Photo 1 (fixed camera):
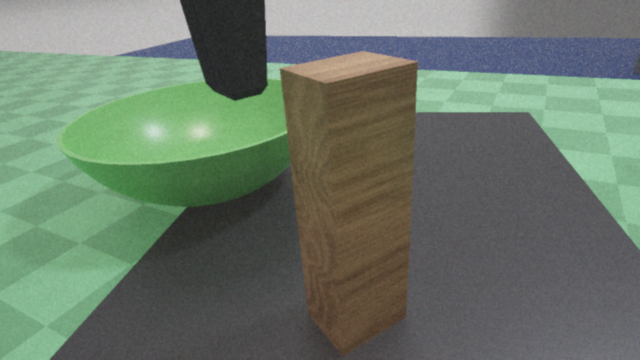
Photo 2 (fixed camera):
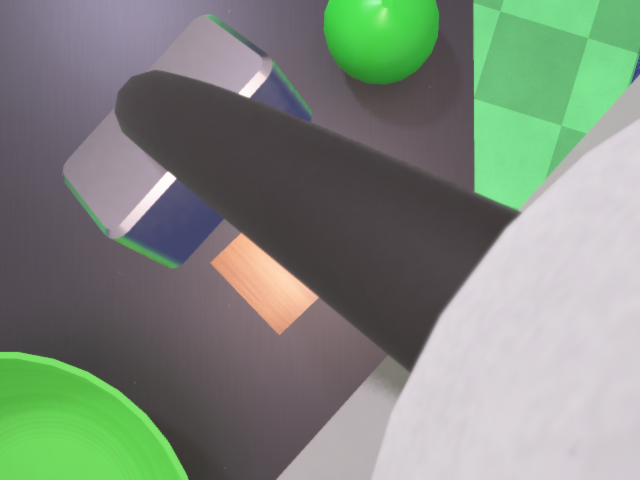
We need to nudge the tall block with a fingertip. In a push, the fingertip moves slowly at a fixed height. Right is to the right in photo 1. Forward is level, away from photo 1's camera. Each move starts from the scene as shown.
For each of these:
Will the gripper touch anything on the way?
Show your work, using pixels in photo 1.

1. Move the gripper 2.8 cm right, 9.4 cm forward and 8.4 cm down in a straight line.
Path of the gripper's tip: (237, 92) to (351, 198)
Height above the table: 12.3 cm to 3.8 cm
After 4.5 cm, a finger hits the tall block at (324, 82).
Answer: Yes

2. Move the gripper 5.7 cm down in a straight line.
Path of the gripper's tip: (237, 92) to (271, 291)
Height above the table: 12.3 cm to 6.6 cm
Nothing is in the way.
Answer: No

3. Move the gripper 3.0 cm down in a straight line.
Path of the gripper's tip: (237, 92) to (257, 210)
Height above the table: 12.3 cm to 9.3 cm
Nothing is in the way.
Answer: No
